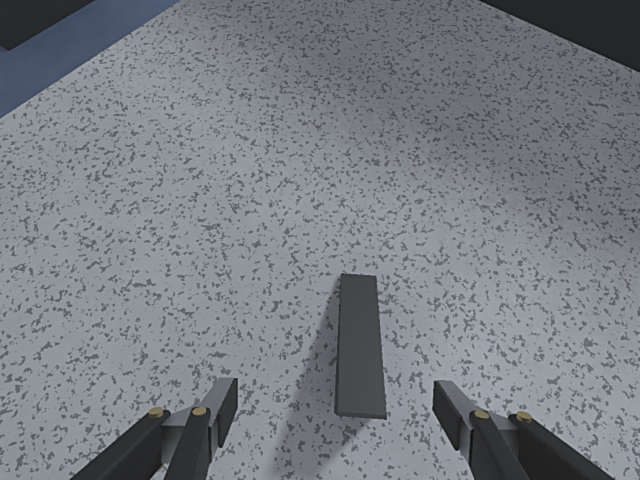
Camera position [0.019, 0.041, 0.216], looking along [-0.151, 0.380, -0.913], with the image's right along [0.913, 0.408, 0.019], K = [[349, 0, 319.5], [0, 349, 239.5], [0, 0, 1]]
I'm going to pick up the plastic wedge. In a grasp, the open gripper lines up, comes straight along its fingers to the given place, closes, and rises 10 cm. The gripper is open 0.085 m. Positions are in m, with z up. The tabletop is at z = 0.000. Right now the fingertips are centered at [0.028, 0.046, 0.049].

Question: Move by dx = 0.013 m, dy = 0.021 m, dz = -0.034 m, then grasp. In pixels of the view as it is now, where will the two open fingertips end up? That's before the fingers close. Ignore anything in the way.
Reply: [290, 365] and [447, 367]

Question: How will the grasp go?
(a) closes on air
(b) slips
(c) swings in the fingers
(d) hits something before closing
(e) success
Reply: e

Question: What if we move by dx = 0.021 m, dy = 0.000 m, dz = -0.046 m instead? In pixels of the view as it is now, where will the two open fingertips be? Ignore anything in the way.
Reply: [287, 410] and [442, 412]

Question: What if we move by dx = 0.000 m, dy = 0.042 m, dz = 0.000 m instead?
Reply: [281, 306] and [457, 309]

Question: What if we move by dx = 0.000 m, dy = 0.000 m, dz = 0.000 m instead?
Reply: [237, 393] and [432, 395]

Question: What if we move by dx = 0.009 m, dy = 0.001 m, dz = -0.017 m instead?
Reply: [262, 400] and [440, 402]

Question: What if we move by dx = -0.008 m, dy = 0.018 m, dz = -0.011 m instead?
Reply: [247, 349] and [420, 351]

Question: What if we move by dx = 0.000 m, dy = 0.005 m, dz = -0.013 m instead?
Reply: [248, 383] and [426, 385]
